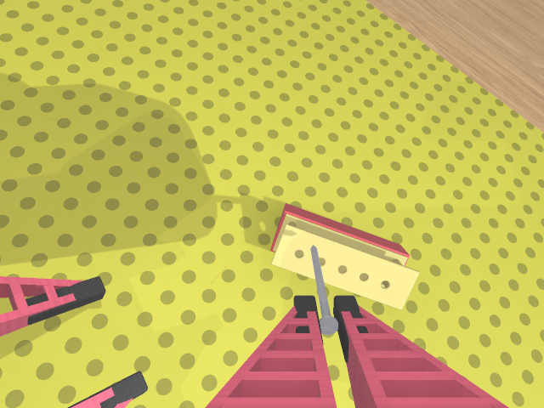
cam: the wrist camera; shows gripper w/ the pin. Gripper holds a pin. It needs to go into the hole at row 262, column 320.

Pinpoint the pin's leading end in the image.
(313, 245)
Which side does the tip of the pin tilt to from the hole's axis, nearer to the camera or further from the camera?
Nearer
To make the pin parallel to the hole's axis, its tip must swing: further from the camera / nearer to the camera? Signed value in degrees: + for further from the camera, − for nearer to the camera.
+6
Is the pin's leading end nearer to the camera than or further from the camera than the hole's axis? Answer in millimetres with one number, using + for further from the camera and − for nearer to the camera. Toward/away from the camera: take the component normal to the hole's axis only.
-14
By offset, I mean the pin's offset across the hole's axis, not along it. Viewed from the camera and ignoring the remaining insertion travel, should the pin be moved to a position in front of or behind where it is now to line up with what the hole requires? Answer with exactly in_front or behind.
behind
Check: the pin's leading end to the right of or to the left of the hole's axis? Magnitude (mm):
Left, 2 mm
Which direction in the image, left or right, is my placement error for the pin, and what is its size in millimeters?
Left, 2 mm
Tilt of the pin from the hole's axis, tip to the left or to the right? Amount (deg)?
0 degrees
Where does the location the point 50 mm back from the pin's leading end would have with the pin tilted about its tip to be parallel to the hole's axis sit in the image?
(320, 287)
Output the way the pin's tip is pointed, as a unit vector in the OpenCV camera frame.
[0.00, -0.32, 0.95]
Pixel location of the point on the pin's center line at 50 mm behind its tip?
(323, 299)
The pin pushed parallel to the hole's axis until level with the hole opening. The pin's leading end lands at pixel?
(311, 238)
